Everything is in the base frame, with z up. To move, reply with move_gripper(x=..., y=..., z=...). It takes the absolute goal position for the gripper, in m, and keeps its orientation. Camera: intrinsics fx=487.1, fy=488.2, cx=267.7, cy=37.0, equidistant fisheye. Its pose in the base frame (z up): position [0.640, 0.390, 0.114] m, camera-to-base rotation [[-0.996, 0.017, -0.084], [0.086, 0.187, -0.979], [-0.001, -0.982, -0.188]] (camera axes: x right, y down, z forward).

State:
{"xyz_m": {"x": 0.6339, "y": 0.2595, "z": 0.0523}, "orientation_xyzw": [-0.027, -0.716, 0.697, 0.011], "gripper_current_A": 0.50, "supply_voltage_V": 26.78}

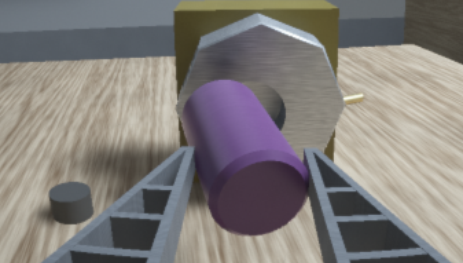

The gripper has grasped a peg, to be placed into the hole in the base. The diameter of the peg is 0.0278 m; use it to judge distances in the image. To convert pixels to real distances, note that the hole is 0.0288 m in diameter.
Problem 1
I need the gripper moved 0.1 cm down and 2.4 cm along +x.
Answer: move_gripper(x=0.6579, y=0.2595, z=0.0513)
